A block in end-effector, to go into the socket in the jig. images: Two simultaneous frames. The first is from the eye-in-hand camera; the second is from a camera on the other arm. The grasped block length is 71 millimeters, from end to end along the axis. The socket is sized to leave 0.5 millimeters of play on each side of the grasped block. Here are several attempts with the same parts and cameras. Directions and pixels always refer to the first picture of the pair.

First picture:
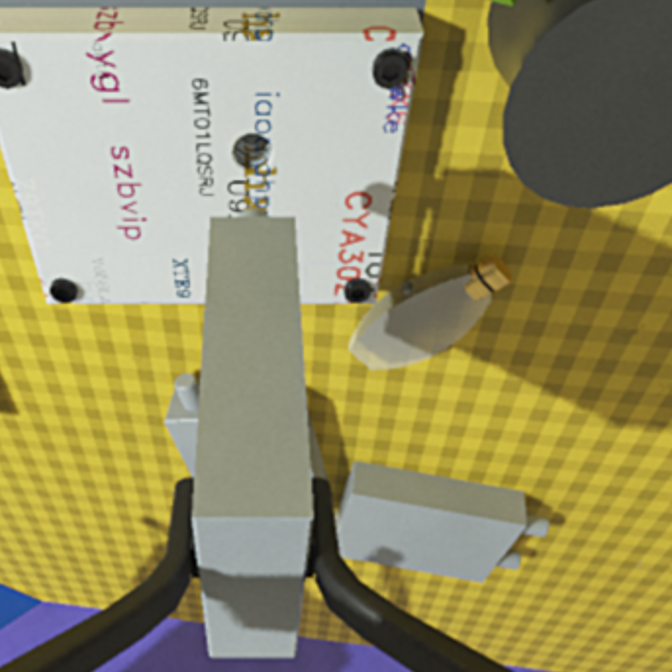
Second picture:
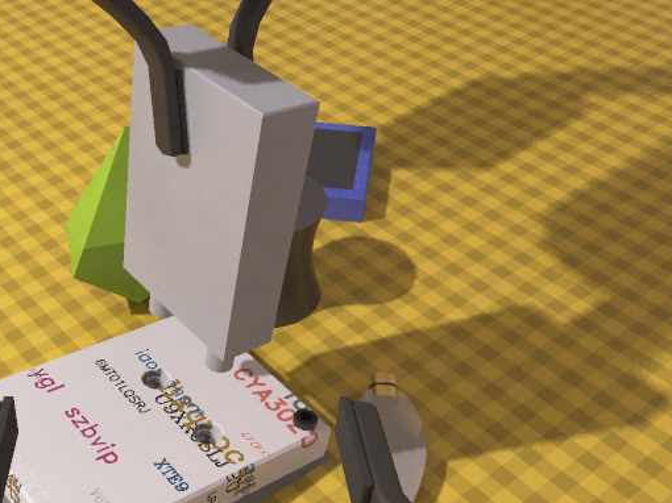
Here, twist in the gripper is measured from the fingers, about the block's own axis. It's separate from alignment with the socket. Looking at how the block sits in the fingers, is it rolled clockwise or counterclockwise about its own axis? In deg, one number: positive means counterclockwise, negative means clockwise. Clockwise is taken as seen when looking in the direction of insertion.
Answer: 0

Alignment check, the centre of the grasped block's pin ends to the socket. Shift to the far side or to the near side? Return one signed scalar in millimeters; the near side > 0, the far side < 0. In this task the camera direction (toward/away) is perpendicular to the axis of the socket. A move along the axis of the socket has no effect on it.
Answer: 0

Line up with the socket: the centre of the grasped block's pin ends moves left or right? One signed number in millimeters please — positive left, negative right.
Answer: 0

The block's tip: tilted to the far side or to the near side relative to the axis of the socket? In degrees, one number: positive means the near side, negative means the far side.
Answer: 0

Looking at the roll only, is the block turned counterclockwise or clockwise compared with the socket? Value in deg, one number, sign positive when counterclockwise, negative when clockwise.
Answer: 0

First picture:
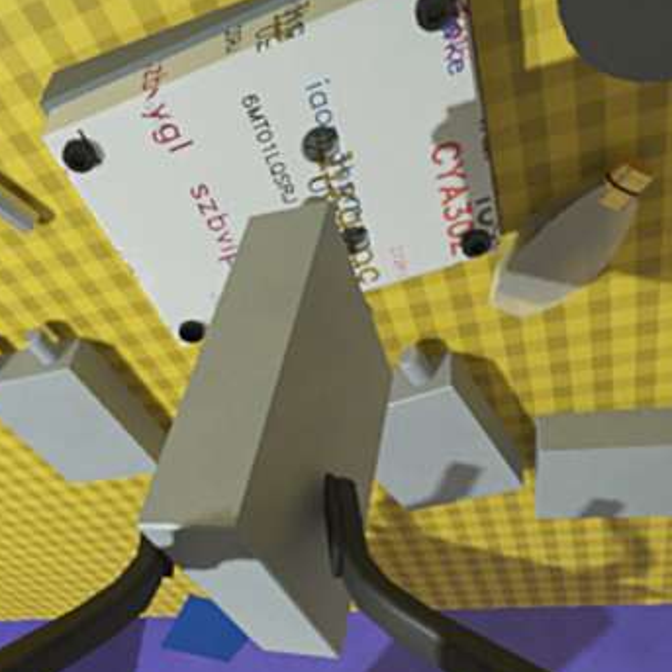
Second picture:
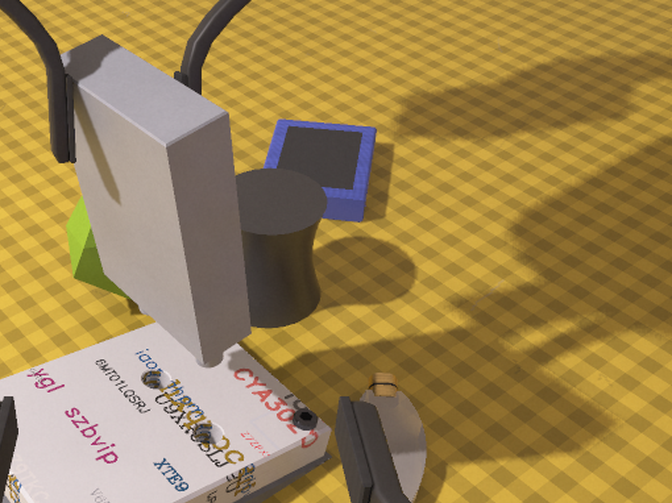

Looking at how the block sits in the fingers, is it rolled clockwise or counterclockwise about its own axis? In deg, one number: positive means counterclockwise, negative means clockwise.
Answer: 23

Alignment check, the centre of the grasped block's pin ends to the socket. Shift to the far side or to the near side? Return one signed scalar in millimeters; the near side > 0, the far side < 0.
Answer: -2

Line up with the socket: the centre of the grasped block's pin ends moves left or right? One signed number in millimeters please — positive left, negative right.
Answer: -2

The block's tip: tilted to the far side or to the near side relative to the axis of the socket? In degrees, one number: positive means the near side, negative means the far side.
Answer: 2

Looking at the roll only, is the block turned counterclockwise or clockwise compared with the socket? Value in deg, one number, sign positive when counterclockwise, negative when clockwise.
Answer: 1
